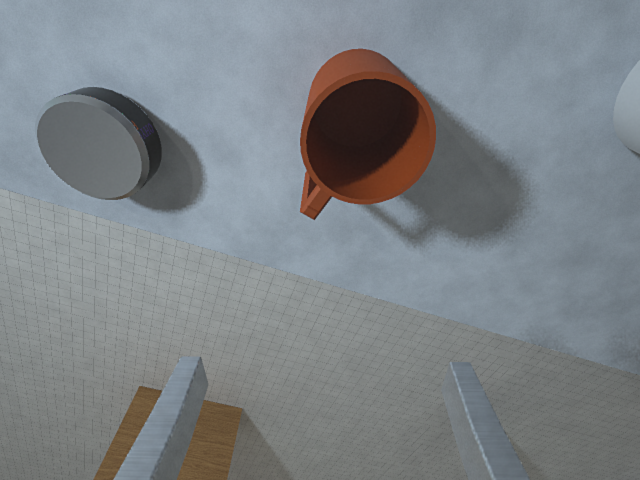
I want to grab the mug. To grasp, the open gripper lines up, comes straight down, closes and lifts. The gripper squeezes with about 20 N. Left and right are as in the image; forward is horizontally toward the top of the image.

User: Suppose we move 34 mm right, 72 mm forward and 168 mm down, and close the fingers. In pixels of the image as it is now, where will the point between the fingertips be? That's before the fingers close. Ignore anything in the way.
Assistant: [384, 61]

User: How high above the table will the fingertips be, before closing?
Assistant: 58 mm

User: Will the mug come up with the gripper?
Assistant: No.

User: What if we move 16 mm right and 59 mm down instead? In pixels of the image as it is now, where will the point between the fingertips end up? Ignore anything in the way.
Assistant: [359, 265]

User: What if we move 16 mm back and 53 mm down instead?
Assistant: [325, 298]

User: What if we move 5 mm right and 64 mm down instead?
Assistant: [336, 258]

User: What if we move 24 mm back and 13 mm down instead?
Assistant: [324, 384]

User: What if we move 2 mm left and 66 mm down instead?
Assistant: [321, 256]

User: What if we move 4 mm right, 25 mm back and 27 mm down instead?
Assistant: [334, 355]

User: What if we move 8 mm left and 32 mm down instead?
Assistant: [304, 305]

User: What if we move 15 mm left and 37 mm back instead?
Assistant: [284, 433]
